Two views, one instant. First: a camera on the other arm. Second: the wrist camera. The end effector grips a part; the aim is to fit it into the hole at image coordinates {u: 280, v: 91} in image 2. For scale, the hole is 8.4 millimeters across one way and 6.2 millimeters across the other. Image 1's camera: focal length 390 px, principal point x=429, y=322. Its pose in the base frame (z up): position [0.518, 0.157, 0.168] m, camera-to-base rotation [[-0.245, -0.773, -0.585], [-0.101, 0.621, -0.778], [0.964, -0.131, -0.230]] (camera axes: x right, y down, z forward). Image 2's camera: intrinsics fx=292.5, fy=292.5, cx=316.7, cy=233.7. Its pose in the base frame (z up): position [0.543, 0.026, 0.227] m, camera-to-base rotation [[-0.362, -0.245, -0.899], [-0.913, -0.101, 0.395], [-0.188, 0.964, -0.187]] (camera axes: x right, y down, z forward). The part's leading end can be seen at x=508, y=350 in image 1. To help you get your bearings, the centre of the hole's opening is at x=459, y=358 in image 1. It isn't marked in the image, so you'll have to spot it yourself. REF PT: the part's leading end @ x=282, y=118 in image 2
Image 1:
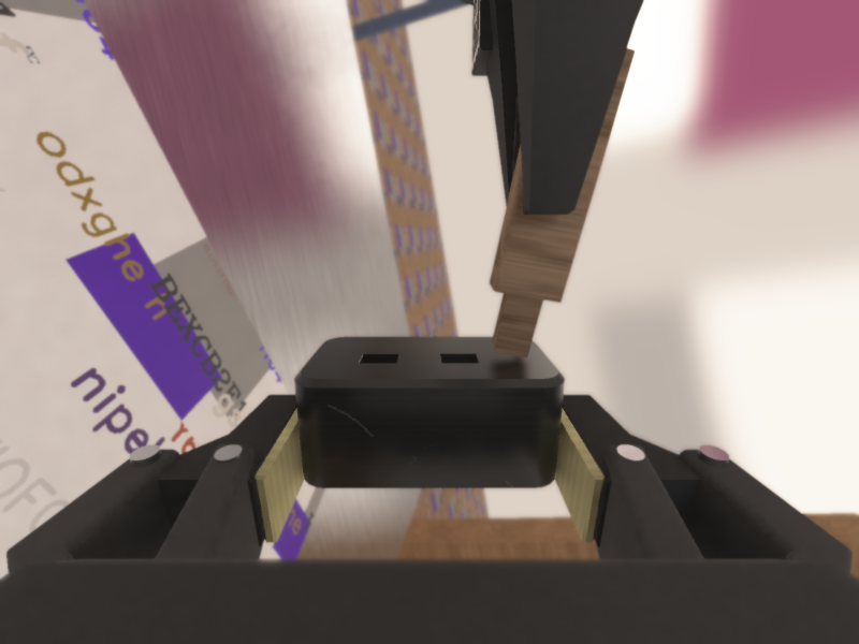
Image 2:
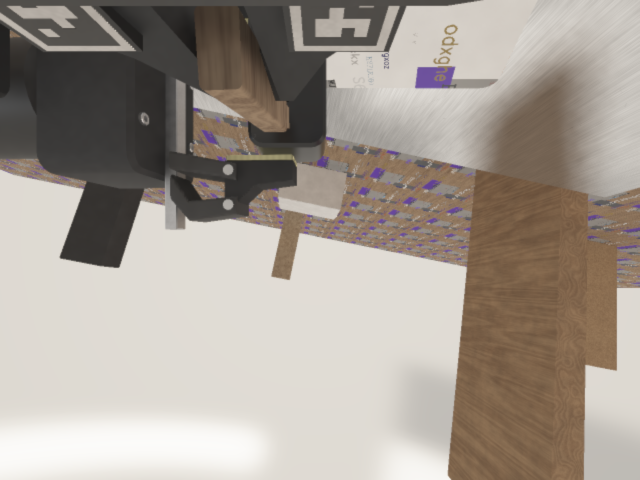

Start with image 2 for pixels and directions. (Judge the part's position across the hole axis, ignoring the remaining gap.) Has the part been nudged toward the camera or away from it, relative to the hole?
Toward it

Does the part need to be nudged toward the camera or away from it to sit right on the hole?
Away from it

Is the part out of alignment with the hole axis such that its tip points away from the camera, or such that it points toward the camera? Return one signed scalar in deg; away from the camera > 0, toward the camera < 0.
7.9

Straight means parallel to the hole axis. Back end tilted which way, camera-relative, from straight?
Toward the camera.

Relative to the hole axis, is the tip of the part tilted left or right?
Right
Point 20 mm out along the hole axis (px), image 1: x=461, y=272
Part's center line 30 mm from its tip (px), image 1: x=542, y=220
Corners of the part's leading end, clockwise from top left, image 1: x=491, y=343, x=522, y=348, x=527, y=358, x=494, y=352
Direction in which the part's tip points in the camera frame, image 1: [-0.17, 0.93, 0.34]
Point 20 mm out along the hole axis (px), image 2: x=273, y=61
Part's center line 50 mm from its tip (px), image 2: x=237, y=69
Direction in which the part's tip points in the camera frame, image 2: [0.08, -0.17, 0.98]
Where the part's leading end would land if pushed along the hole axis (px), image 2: x=282, y=120
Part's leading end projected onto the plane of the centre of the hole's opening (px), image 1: x=508, y=356

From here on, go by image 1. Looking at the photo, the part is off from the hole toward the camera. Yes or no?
No

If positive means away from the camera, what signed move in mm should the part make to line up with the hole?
-3 mm

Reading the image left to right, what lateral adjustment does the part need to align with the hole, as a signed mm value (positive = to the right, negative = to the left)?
-11 mm

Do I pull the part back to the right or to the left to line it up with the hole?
left
